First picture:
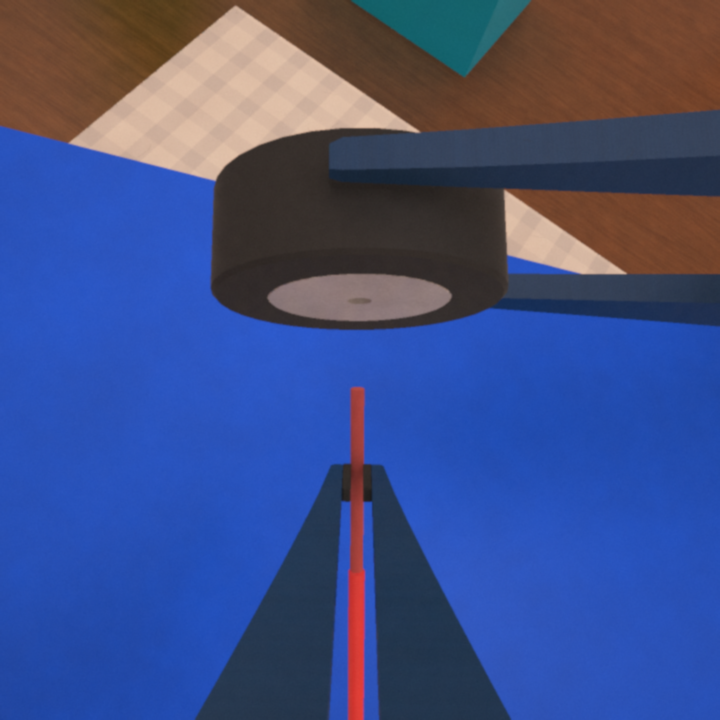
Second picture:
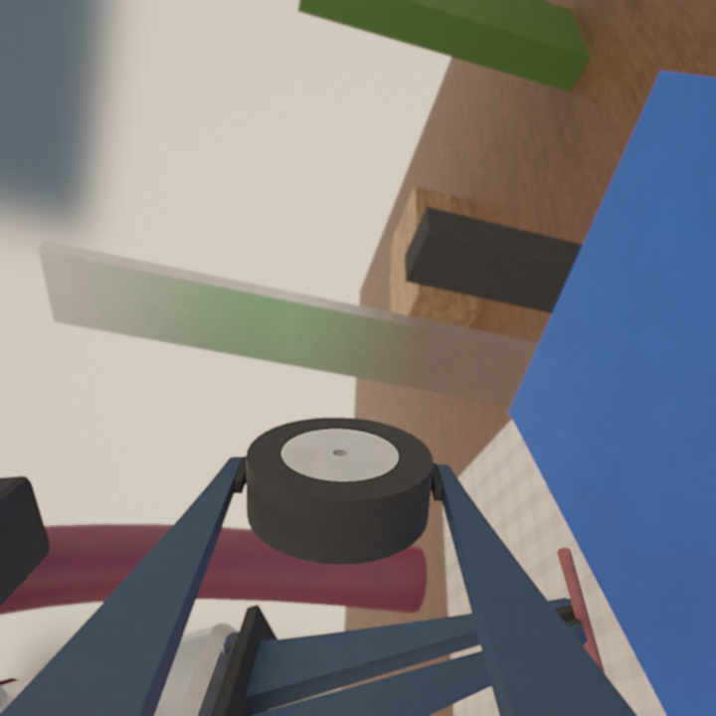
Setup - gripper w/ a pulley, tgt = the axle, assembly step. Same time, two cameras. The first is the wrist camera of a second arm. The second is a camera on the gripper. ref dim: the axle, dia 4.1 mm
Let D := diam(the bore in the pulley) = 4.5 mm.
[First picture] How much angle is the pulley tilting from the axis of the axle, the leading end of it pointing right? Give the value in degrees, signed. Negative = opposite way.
1
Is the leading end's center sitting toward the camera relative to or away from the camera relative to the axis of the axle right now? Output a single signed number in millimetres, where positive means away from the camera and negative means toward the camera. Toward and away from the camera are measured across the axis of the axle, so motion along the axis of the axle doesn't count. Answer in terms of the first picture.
-61
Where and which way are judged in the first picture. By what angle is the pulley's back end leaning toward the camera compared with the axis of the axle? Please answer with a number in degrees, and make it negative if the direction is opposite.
-21
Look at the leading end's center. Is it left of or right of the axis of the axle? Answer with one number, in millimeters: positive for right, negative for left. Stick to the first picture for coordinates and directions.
0
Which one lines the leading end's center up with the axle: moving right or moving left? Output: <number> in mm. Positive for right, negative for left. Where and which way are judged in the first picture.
0
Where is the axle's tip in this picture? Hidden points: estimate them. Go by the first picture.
[357, 388]
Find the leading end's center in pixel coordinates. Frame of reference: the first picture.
[359, 301]
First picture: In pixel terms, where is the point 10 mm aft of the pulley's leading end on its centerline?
[359, 249]
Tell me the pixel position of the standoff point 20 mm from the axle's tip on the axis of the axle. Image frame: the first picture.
[357, 322]
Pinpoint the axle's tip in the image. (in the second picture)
[564, 551]
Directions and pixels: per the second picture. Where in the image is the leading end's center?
[337, 510]
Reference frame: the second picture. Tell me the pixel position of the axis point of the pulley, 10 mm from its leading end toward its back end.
[339, 481]
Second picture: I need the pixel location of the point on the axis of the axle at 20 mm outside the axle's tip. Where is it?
[548, 495]
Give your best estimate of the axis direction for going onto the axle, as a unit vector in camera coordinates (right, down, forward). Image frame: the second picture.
[0.32, 0.91, 0.27]
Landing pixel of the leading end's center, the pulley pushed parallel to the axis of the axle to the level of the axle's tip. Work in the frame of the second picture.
[372, 599]
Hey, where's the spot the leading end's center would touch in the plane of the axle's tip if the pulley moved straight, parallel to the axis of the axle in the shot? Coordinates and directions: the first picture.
[358, 468]
